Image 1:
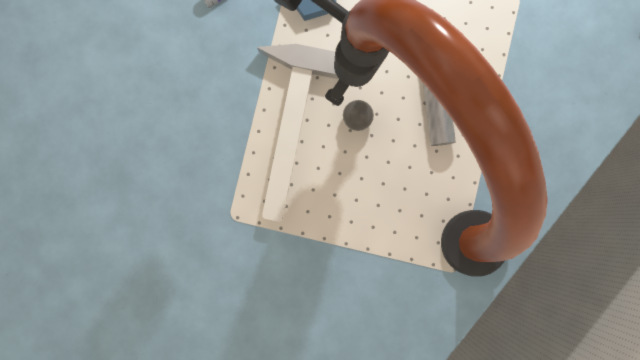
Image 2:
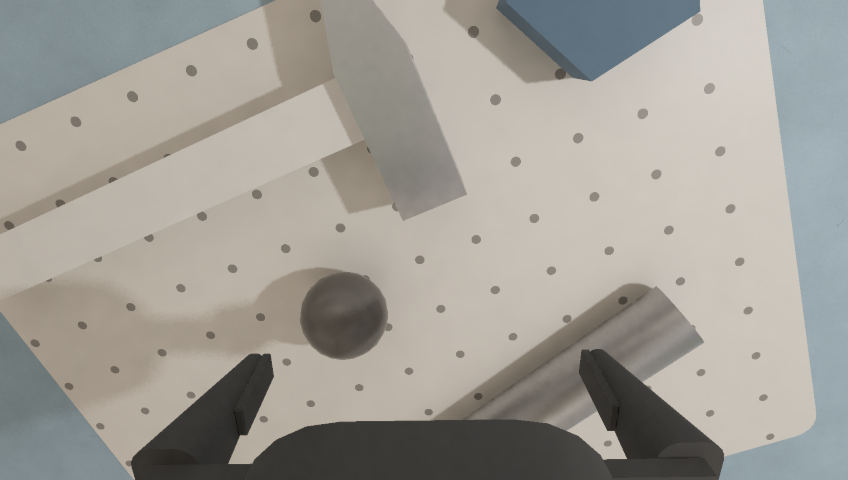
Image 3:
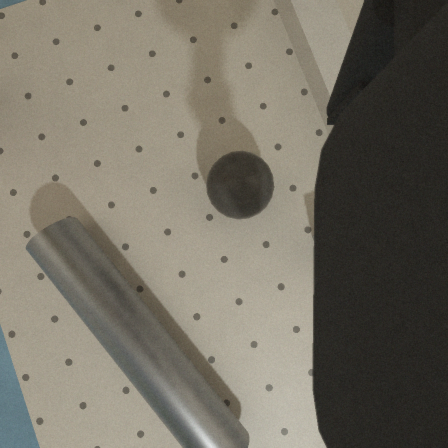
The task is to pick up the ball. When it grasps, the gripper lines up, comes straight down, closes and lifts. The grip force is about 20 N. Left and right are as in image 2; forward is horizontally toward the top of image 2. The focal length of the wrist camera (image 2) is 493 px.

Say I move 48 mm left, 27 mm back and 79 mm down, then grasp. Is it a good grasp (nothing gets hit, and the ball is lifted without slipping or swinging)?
Yes

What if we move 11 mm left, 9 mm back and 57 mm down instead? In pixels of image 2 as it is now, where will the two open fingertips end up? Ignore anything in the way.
(286, 304) and (510, 301)

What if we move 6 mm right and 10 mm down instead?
(299, 346) and (588, 342)

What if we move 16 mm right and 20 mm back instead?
(330, 417) and (622, 413)

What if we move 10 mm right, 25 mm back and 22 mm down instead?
(323, 386) and (580, 383)

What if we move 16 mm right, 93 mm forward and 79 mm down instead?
(346, 45) and (587, 41)

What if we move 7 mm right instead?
(296, 364) and (603, 360)
